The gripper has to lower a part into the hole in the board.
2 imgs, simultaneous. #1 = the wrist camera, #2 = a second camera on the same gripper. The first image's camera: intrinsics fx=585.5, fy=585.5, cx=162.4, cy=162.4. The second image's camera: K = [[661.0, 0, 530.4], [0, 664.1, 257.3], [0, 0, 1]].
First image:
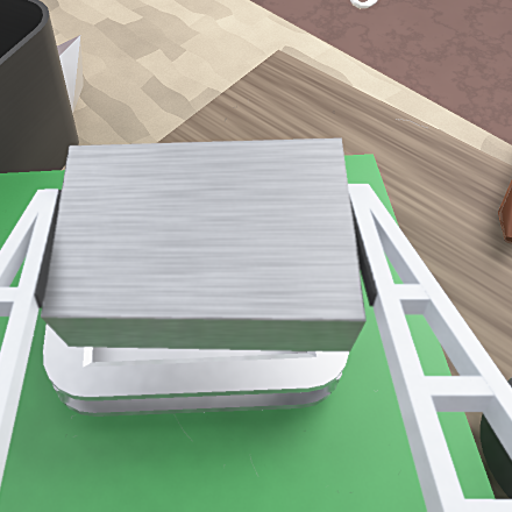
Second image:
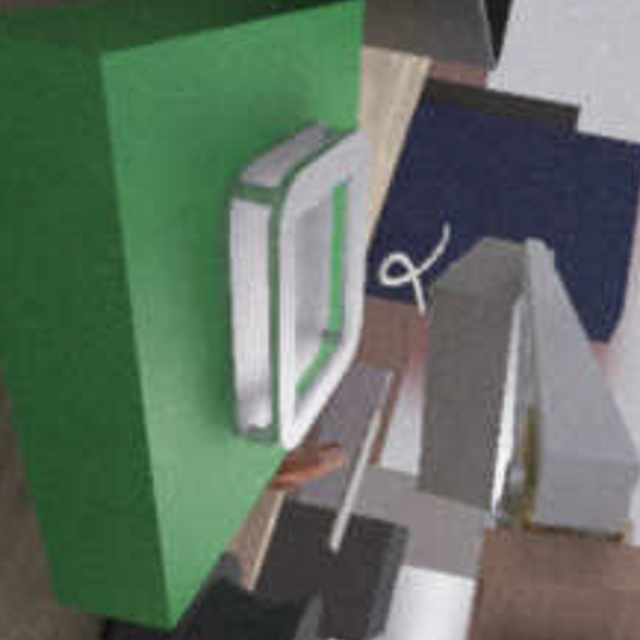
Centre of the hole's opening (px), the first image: [194, 290]
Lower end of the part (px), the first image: [206, 263]
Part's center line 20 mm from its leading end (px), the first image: [199, 224]
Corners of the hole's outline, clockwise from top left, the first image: [98, 239], [284, 230], [308, 350], [90, 360]
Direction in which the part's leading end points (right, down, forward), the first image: [0.13, 0.54, 0.83]
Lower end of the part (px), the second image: [451, 358]
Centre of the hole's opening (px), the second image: [327, 291]
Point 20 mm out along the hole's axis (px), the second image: [391, 304]
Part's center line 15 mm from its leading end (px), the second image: [503, 370]
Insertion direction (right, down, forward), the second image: [-0.98, -0.19, 0.04]
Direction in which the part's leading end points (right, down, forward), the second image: [-0.96, -0.19, 0.21]
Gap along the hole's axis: 43 mm
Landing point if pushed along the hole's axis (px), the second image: [302, 327]
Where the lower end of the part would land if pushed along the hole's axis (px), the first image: [206, 344]

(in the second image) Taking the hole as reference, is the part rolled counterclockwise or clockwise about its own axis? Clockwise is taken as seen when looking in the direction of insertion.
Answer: Clockwise

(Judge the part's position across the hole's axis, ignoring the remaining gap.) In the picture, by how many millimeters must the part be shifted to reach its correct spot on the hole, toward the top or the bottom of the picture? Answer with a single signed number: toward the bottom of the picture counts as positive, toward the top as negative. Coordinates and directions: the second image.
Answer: -11 mm

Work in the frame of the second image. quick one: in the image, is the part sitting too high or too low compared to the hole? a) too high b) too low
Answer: b

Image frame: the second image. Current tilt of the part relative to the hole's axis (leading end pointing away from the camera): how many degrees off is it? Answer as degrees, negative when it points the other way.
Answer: 10

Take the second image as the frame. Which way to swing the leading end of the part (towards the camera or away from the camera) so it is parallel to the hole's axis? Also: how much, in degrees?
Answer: Towards, 10°

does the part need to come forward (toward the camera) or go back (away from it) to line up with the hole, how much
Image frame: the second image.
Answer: back, 13 mm

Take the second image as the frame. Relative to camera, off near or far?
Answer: Near

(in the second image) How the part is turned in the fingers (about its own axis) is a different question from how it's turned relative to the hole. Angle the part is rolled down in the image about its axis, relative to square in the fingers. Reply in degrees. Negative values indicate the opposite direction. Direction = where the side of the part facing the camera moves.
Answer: -2

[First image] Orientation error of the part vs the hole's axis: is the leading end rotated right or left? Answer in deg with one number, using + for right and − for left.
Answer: 4
